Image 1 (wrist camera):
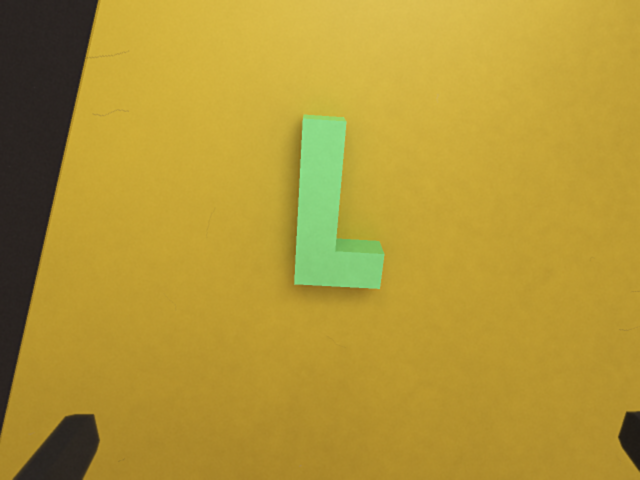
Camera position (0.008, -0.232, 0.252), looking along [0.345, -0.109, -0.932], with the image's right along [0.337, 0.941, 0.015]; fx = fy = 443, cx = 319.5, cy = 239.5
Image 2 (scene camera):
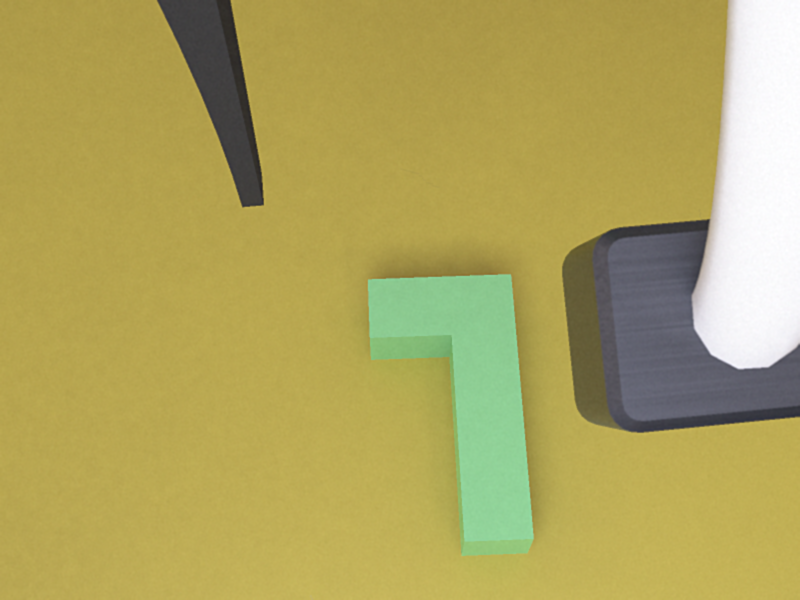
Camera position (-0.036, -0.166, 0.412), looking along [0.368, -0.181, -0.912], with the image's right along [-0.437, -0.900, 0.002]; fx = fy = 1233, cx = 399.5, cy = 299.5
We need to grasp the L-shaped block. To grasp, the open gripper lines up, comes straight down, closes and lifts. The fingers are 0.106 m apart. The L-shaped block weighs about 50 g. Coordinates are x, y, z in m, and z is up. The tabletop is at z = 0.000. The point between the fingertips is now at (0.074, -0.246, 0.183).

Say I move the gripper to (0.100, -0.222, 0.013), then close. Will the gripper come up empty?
No.

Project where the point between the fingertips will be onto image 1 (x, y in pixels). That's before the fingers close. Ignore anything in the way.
(385, 223)

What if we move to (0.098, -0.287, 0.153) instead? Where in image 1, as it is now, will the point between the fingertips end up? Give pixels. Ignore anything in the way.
(241, 448)
